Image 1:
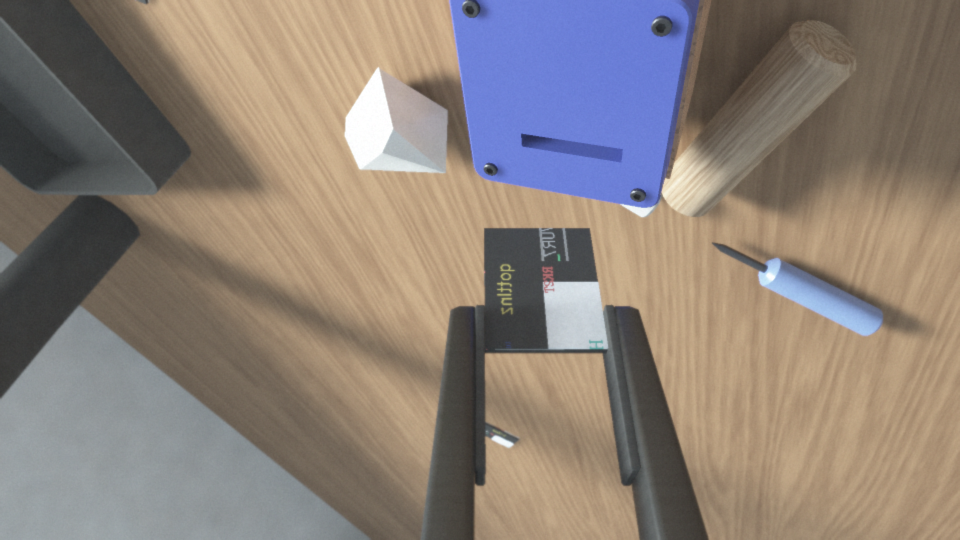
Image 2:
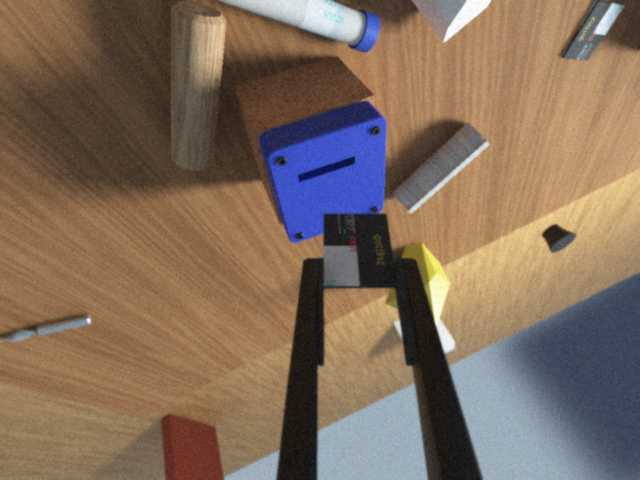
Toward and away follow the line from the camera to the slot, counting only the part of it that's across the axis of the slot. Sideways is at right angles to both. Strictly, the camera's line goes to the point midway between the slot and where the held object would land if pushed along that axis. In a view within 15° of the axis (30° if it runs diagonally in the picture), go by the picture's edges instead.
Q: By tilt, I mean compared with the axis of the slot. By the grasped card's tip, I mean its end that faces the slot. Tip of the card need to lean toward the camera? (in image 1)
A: Yes
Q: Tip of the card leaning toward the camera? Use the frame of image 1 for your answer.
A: No
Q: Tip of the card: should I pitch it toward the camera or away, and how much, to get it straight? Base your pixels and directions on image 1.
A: Toward, 7°
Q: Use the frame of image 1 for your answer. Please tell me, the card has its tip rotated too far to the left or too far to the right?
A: Too far to the left.
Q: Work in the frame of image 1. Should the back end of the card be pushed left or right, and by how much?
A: Left, 19°
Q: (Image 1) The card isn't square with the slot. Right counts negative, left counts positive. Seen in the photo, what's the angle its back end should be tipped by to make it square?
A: 19°
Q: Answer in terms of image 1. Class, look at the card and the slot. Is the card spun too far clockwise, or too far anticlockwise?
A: clockwise
